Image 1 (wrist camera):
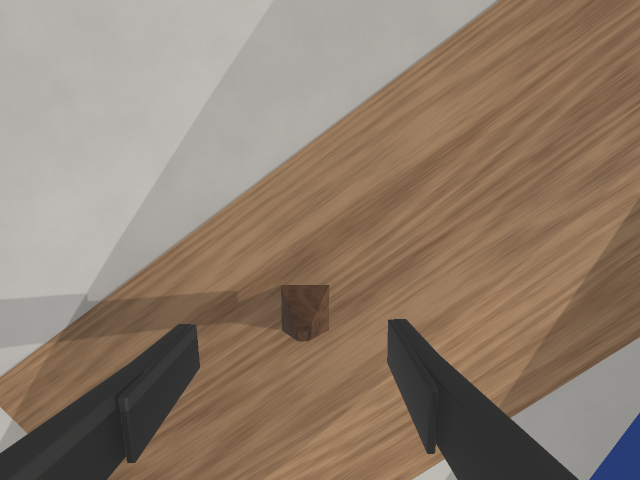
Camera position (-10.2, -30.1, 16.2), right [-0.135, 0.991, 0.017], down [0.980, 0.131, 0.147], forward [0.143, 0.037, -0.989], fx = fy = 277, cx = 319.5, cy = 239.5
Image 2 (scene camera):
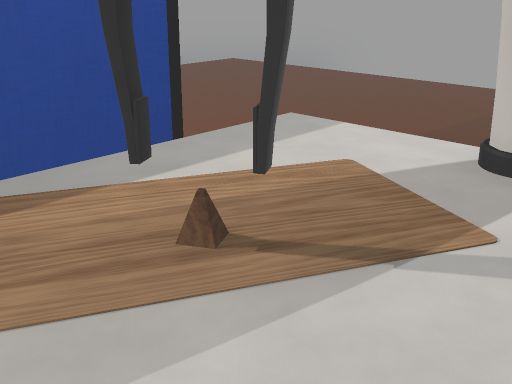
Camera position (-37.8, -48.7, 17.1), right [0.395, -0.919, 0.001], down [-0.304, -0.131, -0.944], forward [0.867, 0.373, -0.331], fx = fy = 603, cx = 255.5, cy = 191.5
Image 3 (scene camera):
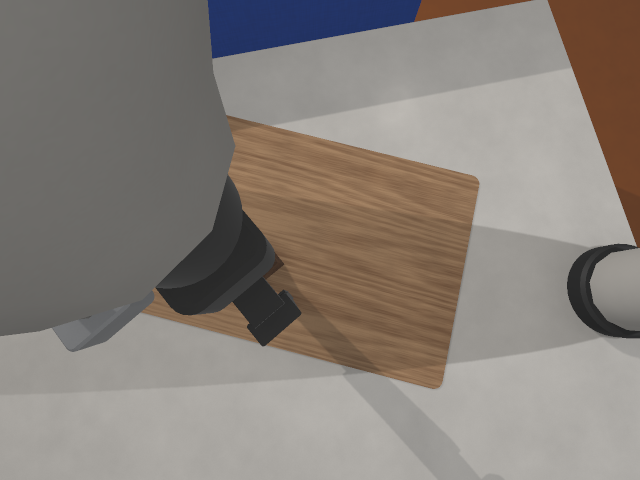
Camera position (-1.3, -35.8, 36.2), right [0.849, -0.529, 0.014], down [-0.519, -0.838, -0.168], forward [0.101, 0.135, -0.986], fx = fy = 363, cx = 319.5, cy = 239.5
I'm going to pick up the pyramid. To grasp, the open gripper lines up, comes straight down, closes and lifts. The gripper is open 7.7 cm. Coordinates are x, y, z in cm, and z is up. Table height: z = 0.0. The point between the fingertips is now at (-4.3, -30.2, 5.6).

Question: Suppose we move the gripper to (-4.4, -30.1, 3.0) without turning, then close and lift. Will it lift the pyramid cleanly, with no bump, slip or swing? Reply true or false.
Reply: true
